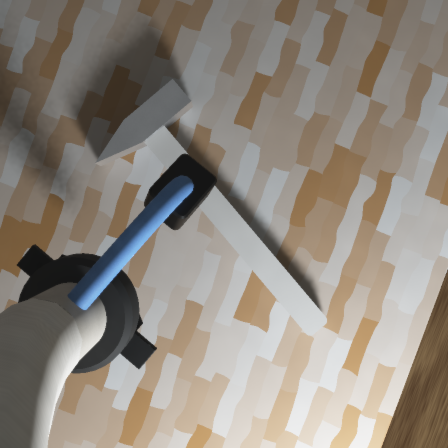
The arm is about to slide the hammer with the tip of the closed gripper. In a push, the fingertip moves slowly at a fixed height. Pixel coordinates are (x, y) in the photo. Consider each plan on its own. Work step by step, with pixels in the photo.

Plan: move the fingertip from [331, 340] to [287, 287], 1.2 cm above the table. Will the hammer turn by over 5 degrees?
Center of mass: [160, 136]
The line of the push goes through the center of mass.
That leaves almost no lever to turn it.
Answer: No

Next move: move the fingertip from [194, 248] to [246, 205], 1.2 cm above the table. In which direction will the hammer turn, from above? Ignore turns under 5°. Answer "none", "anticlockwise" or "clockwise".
Center of mass: [160, 136]
Looking along the push, its line passes 9.7 cm right of the center of mass.
Pushing on the right turns it counterclockwise.
Answer: anticlockwise
